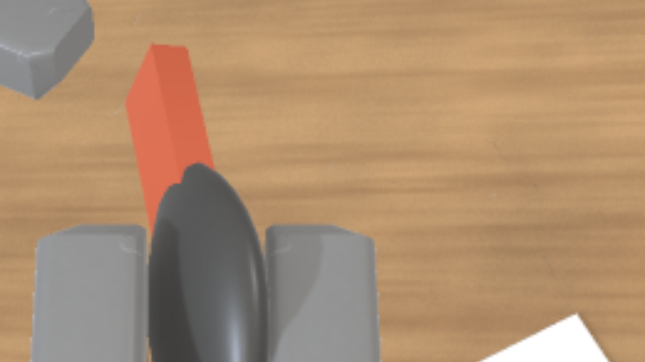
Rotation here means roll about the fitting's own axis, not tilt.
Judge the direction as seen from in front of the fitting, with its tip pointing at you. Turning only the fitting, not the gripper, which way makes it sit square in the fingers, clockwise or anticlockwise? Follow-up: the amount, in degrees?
clockwise, 19°
